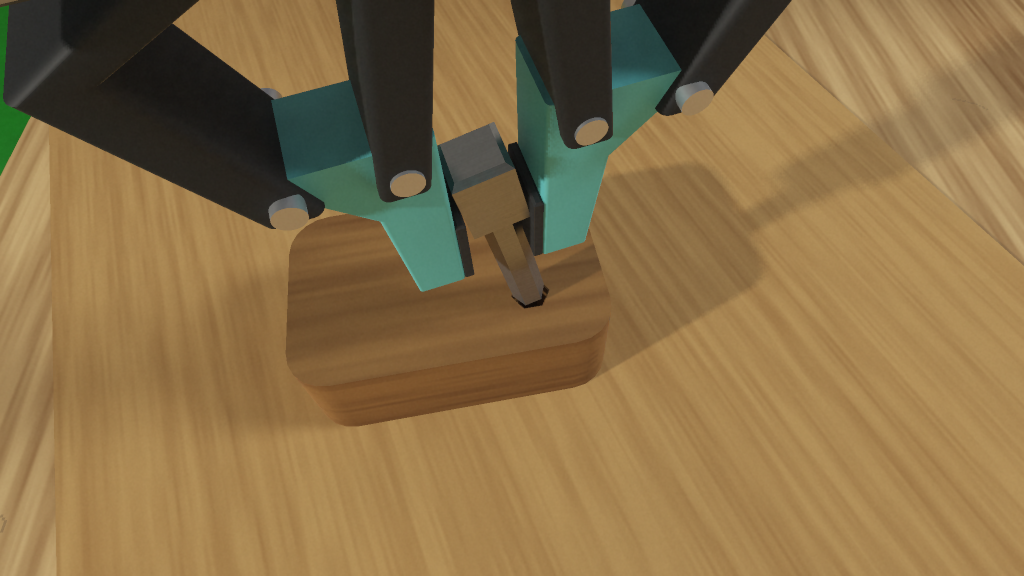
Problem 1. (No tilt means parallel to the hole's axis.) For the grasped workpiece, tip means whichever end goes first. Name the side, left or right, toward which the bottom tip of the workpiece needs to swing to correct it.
left
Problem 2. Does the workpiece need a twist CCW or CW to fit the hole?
It needs a 9° twist CW.
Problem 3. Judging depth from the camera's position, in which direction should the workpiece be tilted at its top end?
Away from the camera's position
